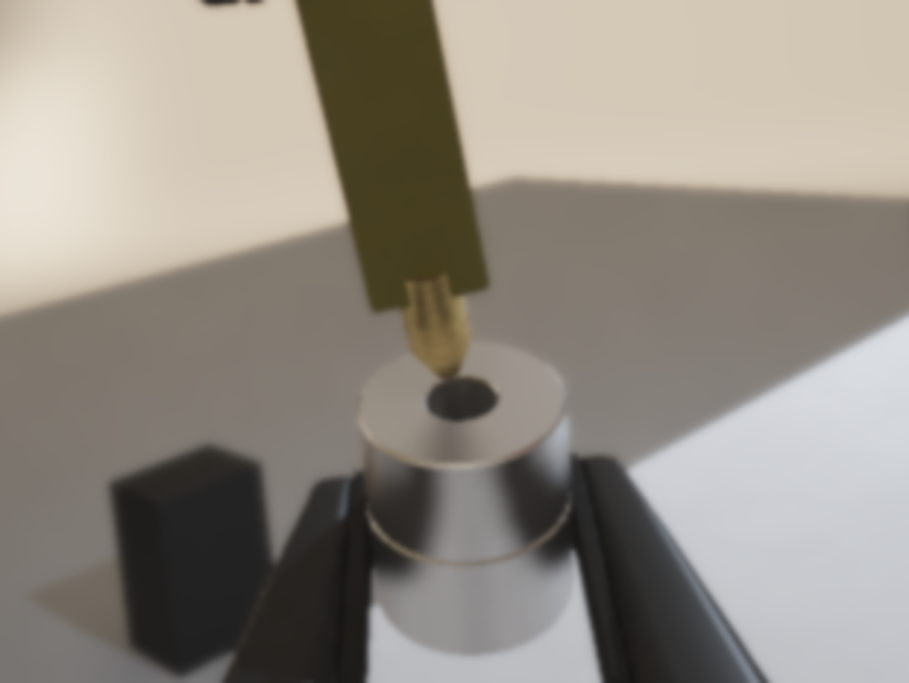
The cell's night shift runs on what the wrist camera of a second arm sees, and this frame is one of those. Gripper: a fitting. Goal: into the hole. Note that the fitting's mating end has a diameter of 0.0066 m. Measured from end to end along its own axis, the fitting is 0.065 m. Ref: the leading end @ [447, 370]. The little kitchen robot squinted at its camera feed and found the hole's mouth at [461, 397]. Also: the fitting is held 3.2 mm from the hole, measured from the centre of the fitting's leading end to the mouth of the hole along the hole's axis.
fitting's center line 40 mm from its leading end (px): [368, 16]
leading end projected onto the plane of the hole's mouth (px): [449, 396]
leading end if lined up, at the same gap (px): [459, 371]
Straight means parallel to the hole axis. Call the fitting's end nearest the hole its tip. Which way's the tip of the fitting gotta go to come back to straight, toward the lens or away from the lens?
Toward
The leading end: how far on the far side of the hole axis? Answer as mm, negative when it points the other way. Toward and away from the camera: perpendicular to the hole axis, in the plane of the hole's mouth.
0.4
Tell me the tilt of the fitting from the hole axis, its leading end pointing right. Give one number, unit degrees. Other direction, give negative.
7
